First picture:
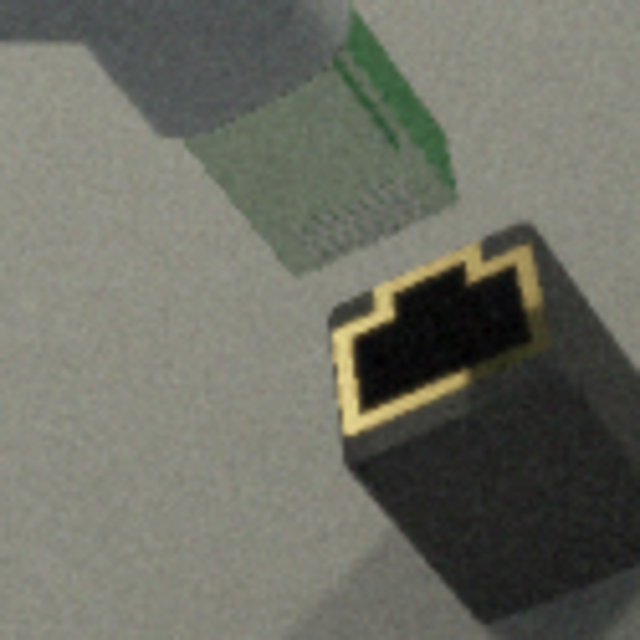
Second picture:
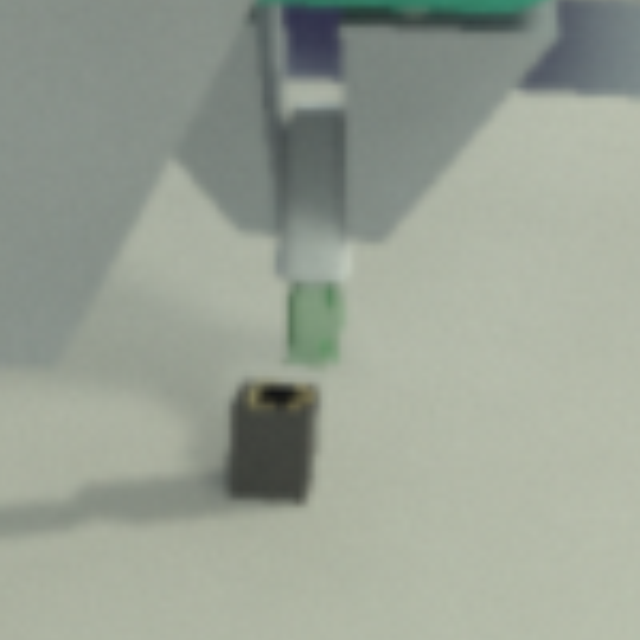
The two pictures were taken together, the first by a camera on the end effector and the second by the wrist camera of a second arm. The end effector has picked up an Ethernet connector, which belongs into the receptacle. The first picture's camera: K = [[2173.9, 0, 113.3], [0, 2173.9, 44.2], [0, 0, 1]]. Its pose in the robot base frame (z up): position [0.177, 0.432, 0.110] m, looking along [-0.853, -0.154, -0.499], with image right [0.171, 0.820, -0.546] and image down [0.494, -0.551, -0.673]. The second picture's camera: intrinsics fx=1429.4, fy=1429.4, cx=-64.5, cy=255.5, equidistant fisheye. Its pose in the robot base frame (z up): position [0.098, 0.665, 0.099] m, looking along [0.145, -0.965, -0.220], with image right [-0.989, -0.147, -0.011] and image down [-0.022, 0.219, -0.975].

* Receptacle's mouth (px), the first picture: (438, 339)
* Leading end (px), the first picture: (372, 209)
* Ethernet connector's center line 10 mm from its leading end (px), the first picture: (293, 105)
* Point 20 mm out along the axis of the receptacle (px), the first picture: (277, 132)
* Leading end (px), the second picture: (307, 357)
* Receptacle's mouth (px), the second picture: (276, 394)
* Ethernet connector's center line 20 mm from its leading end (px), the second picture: (313, 248)
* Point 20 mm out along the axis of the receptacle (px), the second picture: (282, 287)
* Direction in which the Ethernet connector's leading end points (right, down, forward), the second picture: [0.01, 0.98, 0.22]
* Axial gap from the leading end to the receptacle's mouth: 7.5 mm
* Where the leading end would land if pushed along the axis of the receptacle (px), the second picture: (305, 396)
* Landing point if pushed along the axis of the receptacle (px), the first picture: (428, 282)
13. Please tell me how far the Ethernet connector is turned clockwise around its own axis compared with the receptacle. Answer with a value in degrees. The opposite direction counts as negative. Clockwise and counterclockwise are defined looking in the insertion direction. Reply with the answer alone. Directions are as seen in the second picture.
0
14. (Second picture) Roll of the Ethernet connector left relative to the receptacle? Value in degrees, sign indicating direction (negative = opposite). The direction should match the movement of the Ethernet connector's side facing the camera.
0
